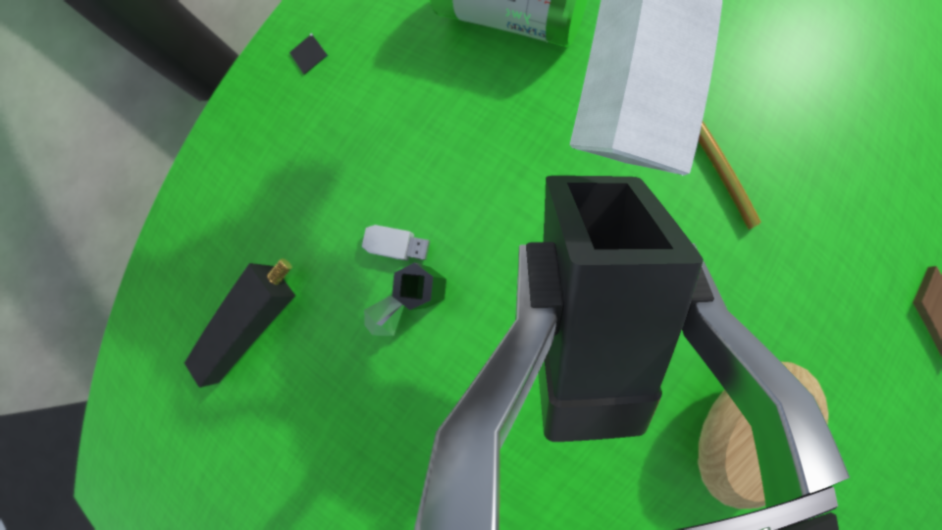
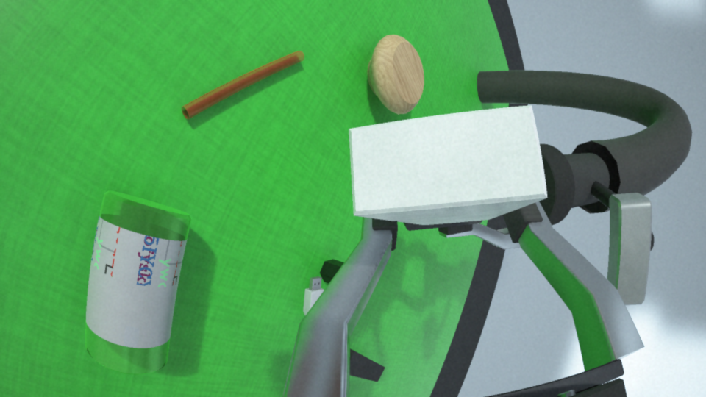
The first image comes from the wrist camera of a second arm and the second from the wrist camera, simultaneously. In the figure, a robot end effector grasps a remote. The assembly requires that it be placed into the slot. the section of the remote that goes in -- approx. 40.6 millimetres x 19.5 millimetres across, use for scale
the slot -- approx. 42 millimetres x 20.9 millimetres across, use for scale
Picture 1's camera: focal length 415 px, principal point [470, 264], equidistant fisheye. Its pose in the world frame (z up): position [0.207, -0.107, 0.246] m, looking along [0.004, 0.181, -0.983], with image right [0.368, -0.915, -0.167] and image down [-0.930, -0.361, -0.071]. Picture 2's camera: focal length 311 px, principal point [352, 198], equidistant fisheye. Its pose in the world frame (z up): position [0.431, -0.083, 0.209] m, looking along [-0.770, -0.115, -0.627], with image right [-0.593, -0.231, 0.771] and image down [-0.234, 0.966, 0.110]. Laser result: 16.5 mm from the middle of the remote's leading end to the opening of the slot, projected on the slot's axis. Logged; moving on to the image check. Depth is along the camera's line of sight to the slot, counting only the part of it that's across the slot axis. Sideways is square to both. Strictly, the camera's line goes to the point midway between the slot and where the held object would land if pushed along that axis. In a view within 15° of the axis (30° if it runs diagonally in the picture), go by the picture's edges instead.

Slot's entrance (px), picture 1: [614, 210]
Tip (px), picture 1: [620, 159]
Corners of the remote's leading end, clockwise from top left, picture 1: [572, 148], [613, 152], [683, 175], [625, 163]
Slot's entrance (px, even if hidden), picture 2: [444, 202]
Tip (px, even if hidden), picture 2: [455, 206]
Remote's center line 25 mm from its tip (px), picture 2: [454, 203]
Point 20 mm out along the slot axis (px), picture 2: [452, 207]
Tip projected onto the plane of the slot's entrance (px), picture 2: [448, 203]
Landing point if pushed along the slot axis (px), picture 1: [614, 215]
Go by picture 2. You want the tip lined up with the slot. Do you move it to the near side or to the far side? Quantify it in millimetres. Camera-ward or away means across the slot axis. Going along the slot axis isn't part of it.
3 mm to the near side
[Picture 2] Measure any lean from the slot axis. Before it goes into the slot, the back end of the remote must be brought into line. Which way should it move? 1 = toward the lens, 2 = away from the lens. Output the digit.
2
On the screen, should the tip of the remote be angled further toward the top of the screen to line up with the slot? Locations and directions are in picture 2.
Yes
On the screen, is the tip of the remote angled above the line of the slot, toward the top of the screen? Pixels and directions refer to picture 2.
No
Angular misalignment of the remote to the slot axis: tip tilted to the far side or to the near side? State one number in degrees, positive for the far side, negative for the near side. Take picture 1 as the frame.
-20
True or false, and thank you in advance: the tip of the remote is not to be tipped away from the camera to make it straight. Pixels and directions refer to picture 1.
False
